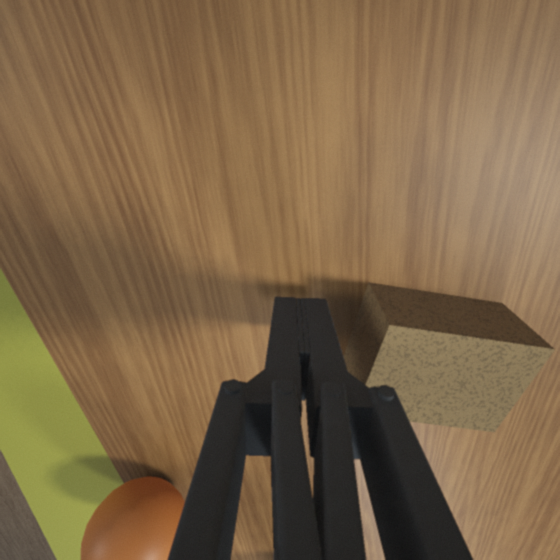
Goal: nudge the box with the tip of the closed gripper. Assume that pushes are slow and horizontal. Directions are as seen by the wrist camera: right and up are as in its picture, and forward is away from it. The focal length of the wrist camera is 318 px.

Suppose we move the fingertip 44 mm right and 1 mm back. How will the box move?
It slides, and turns clockwise by about 5° (seen from above).

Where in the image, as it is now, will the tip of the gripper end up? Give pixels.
[395, 318]

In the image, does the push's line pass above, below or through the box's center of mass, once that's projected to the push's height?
Above it

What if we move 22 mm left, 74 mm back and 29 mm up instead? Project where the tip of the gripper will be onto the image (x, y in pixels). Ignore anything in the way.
[221, 231]
